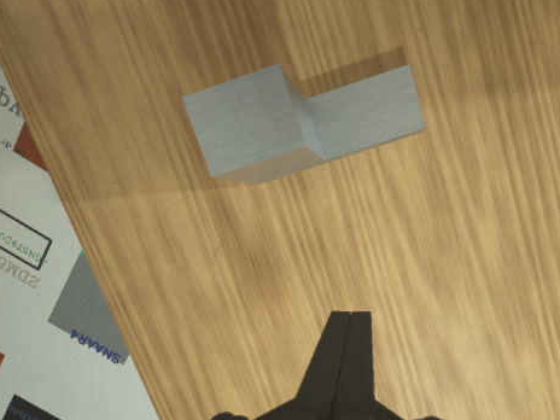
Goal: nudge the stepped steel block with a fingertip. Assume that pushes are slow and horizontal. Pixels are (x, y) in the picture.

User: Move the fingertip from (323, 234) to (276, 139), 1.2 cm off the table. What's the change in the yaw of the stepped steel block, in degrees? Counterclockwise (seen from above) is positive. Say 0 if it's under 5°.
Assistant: -24
